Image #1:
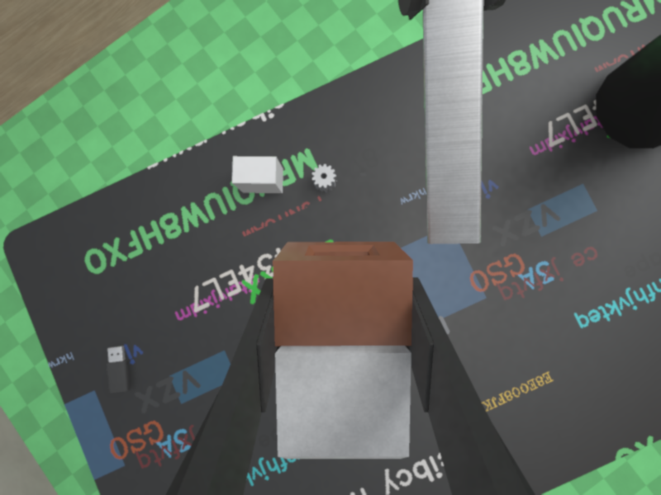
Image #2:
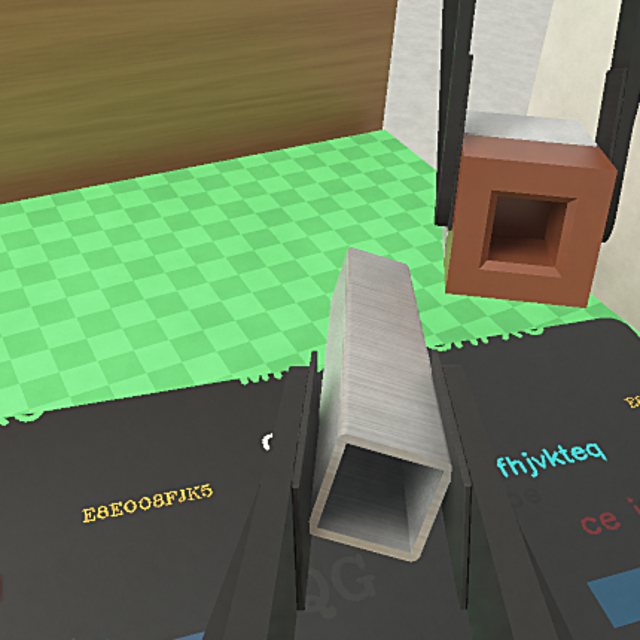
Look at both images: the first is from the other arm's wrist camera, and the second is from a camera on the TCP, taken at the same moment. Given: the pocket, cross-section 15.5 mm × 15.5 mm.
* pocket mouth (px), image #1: [341, 249]
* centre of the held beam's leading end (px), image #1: [452, 237]
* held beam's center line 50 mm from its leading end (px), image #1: [451, 61]
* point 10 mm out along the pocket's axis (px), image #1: [341, 213]
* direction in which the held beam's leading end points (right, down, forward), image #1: [0.08, 0.96, 0.27]
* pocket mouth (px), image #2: [527, 234]
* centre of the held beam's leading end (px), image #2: [369, 285]
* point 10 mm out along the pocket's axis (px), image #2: [532, 250]
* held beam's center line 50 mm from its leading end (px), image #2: [373, 369]
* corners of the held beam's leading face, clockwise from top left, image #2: [348, 246], [410, 265], [389, 323], [329, 304]
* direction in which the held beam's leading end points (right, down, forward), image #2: [0.01, -0.31, 0.95]
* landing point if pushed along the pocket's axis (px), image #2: [369, 282]
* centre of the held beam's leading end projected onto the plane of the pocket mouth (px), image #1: [452, 241]
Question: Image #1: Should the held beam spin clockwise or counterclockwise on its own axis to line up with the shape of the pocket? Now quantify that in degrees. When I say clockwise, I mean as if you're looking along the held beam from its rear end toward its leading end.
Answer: counterclockwise, 12.8 degrees
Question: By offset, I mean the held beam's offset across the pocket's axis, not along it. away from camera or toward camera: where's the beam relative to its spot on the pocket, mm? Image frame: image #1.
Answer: away from camera, 21 mm
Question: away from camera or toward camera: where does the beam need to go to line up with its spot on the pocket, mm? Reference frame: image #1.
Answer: toward camera, 21 mm
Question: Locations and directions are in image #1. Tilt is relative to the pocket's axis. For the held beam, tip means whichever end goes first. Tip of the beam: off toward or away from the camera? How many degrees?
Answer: Away, 7.5°
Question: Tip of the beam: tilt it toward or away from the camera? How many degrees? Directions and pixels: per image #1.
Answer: Toward, 7.5°
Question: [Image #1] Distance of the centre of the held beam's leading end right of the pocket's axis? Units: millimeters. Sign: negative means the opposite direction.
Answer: 32
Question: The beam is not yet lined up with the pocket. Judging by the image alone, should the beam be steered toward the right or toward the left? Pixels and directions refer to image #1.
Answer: Toward the left
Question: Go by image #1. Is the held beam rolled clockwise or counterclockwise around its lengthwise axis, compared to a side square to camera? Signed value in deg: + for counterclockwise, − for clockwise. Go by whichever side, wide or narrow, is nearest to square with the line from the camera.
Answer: 1.8
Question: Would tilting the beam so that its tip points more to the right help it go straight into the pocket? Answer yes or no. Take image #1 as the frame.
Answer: no
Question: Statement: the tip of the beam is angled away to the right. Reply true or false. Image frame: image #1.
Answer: true
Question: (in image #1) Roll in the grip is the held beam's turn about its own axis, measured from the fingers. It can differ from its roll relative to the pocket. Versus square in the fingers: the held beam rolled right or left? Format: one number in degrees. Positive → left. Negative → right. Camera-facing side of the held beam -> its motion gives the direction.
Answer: 18.4
